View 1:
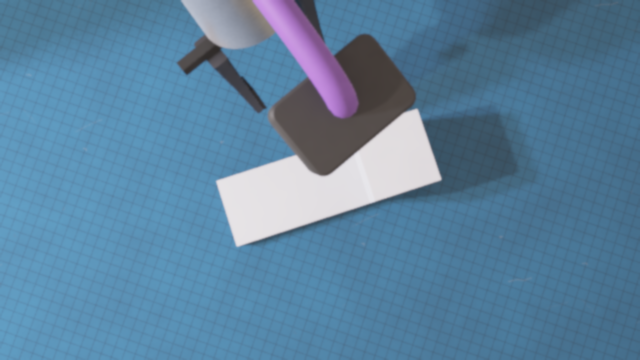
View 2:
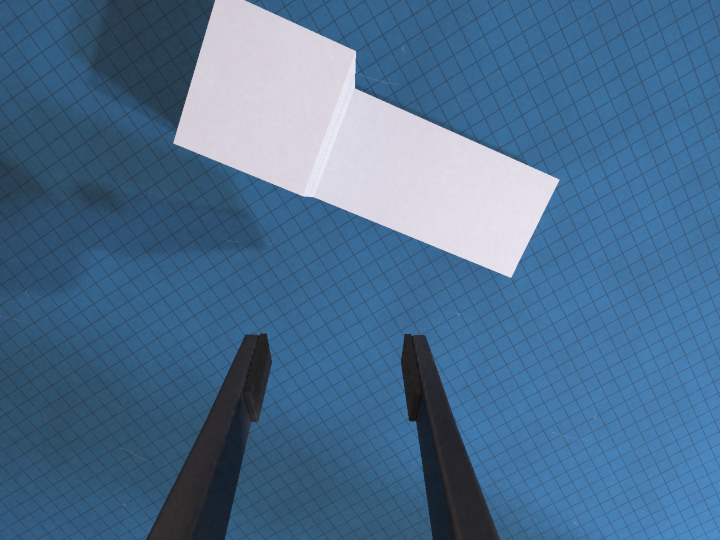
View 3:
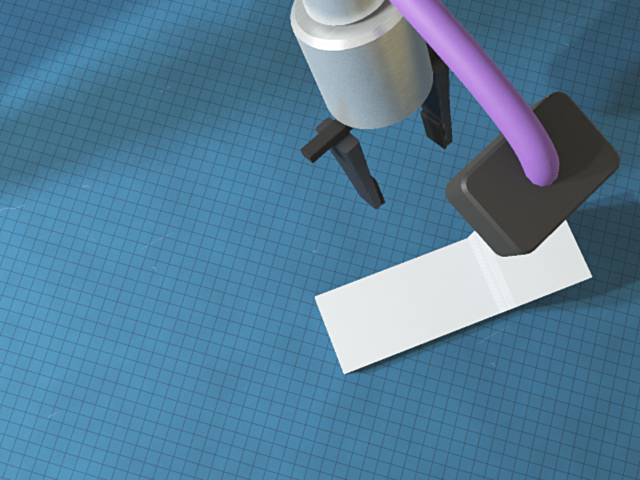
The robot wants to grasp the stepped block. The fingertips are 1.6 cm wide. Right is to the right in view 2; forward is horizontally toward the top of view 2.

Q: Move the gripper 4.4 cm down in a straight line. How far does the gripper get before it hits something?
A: All the way
